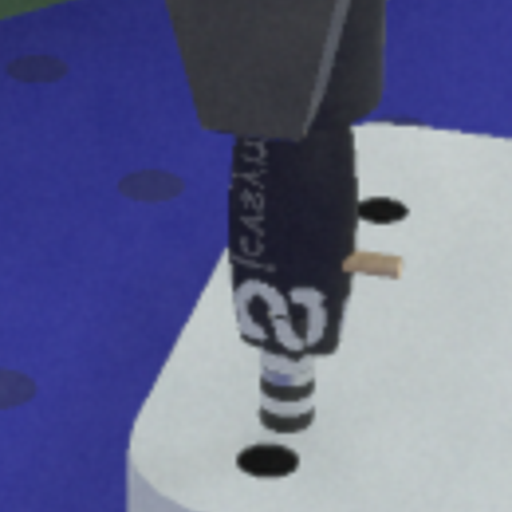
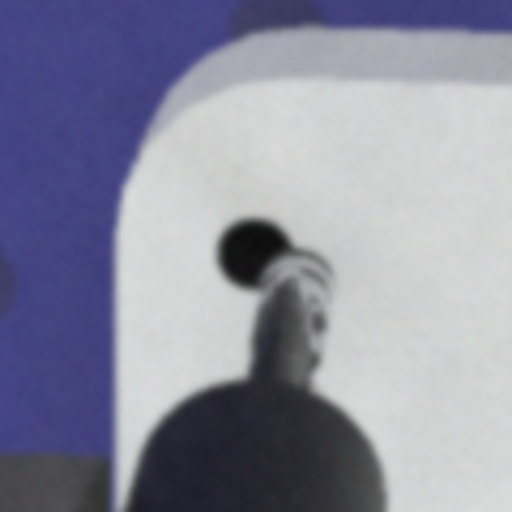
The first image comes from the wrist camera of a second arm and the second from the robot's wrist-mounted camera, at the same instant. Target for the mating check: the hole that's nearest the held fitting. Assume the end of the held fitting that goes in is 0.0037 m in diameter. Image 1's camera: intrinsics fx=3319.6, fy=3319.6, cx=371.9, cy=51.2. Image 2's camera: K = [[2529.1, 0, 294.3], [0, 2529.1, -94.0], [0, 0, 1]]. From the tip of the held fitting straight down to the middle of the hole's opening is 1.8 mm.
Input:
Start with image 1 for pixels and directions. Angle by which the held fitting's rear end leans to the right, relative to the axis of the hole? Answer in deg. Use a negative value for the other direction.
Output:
0.0
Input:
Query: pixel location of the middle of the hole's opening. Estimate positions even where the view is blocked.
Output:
[268, 460]
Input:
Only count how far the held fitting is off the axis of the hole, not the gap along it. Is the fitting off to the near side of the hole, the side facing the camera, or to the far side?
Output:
far
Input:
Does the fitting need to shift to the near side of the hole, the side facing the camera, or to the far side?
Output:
near
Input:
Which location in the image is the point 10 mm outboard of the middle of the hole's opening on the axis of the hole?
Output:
[271, 331]
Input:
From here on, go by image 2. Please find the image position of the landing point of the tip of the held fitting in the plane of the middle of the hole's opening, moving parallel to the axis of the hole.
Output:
[301, 267]
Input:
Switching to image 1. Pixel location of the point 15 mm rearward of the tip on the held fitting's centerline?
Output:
[292, 223]
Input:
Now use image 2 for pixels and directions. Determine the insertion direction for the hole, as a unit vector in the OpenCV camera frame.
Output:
[0.07, -0.23, 0.97]
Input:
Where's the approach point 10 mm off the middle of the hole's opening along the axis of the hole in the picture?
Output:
[237, 329]
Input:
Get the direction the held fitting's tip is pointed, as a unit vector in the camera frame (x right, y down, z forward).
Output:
[0.07, -0.23, 0.97]
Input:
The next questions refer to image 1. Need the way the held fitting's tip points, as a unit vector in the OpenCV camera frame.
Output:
[-0.04, 0.89, 0.45]
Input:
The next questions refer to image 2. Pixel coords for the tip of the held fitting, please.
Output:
[299, 280]
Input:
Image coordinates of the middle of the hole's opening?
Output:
[255, 254]
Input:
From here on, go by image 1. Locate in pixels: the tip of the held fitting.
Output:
[286, 419]
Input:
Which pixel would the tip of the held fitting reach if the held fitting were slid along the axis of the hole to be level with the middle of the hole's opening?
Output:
[285, 442]
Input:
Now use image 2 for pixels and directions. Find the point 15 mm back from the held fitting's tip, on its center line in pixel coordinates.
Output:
[277, 401]
